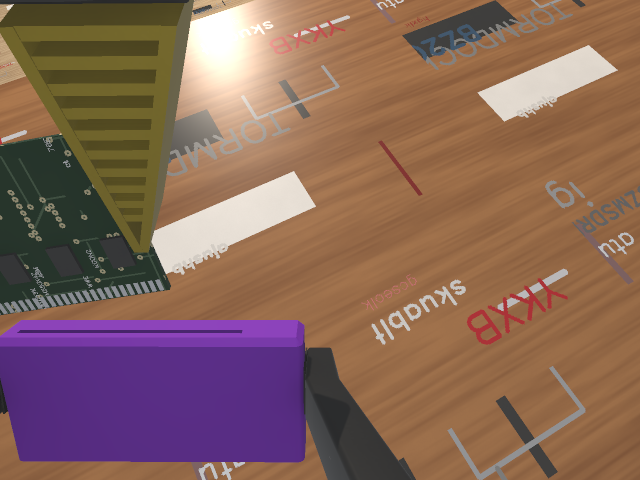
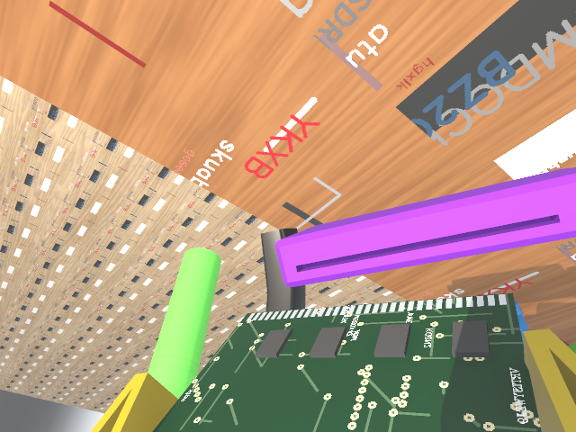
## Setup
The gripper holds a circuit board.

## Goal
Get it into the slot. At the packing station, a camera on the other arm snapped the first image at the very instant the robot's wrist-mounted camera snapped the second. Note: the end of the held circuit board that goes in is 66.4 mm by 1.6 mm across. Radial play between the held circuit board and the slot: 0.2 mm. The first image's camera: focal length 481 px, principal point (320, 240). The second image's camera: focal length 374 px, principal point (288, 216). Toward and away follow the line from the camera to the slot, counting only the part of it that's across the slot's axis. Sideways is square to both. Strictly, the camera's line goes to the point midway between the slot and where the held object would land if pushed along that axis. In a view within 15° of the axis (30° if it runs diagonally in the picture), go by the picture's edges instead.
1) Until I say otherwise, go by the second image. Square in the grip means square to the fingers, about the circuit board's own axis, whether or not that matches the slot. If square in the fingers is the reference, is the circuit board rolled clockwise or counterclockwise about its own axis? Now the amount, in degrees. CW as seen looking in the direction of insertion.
1° counterclockwise
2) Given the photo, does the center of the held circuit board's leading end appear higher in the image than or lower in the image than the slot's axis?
lower
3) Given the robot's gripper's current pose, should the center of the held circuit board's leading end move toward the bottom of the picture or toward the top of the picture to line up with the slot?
up
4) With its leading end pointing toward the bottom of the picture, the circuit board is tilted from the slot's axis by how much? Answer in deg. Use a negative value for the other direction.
-18
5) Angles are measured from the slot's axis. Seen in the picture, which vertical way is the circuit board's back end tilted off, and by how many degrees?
Down, 18°
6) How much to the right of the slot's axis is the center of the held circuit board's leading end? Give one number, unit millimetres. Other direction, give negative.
-12.4
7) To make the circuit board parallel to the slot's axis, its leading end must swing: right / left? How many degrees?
5° left
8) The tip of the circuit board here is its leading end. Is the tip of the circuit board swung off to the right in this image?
Yes.
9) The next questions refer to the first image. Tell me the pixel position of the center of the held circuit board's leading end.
(52, 306)
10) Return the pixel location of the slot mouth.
(130, 331)
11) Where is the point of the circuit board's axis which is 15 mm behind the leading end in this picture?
(24, 261)
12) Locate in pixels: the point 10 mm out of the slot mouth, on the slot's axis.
(125, 300)
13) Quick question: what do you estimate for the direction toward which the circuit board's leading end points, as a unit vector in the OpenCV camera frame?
[0.17, 0.82, 0.55]
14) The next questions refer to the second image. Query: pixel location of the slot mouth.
(413, 246)
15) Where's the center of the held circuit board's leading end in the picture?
(357, 307)
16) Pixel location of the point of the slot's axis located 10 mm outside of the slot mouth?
(413, 253)
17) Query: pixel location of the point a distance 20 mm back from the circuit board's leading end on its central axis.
(334, 365)
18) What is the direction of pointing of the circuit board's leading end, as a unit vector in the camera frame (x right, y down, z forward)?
[0.39, -0.38, 0.84]
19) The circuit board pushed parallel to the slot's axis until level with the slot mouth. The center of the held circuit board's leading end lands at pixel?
(364, 292)
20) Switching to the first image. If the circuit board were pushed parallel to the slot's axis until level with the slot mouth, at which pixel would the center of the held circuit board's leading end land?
(60, 349)
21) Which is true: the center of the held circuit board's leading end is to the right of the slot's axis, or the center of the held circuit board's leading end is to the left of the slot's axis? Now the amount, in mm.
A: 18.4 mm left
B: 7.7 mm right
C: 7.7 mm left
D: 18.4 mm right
A
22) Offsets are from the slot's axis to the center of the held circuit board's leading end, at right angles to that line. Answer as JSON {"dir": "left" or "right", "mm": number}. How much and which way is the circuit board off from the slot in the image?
{"dir": "left", "mm": 18.4}
